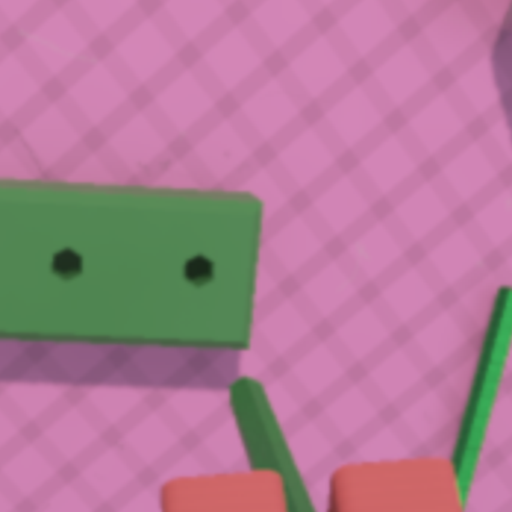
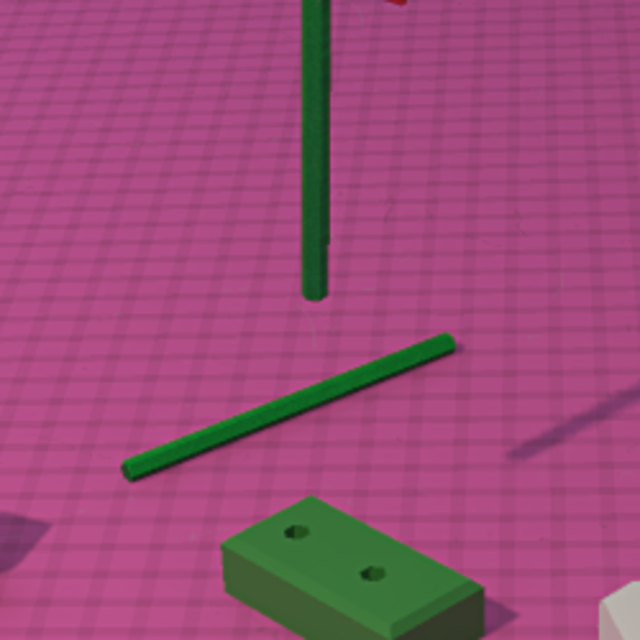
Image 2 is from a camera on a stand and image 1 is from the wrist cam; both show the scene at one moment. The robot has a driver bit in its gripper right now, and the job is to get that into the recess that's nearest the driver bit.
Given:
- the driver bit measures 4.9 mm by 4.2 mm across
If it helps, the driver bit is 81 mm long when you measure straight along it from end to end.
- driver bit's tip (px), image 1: [245, 392]
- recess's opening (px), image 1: [198, 271]
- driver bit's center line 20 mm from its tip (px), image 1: [261, 435]
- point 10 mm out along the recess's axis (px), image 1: [209, 284]
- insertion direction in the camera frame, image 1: [-0.12, -0.41, 0.91]
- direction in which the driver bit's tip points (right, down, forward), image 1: [-0.03, -0.39, 0.92]
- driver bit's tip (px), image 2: [314, 296]
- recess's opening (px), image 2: [296, 532]
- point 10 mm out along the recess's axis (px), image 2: [294, 484]
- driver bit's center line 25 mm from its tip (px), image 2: [315, 161]
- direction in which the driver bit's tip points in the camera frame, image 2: [0.03, 0.72, 0.69]
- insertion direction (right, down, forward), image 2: [0.07, 0.78, 0.63]
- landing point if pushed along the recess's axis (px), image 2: [326, 517]
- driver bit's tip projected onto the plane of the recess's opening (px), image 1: [193, 316]
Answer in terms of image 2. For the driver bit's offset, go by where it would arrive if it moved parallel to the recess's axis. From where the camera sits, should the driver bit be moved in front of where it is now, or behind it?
in front
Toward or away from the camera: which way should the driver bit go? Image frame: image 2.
Toward the camera
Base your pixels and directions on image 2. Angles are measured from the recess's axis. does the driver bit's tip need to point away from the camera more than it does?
no
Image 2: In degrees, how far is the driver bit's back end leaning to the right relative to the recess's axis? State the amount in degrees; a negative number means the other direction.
2.7
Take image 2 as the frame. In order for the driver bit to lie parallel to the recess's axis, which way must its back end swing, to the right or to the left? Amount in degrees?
2.7° left
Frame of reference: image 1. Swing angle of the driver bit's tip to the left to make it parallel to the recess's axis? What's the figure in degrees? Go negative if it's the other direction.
5.2
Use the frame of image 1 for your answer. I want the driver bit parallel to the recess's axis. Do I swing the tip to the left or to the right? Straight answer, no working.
left
